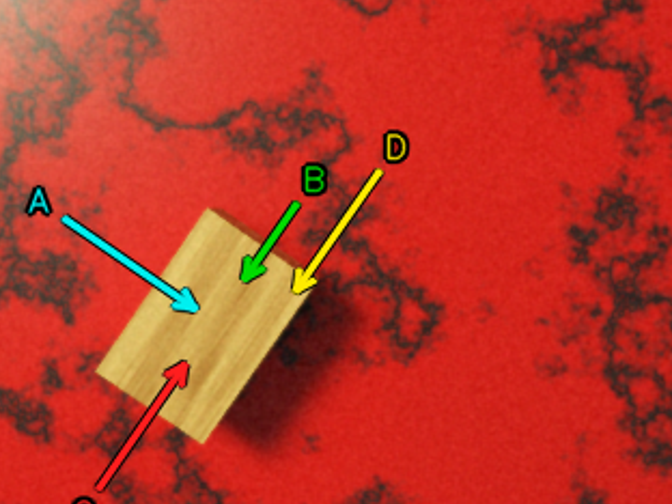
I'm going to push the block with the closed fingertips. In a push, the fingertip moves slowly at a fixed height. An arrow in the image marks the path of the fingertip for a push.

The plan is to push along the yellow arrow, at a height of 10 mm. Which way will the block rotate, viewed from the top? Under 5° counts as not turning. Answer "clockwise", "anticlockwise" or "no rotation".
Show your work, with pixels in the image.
The push goes from [378, 172] to [296, 290].
In the image, it goes mostly down.
The center of mass is at [212, 321].
The push's line passes right of the center of mass.
Pushing down, right of the center of mass, turns it clockwise.
Answer: clockwise
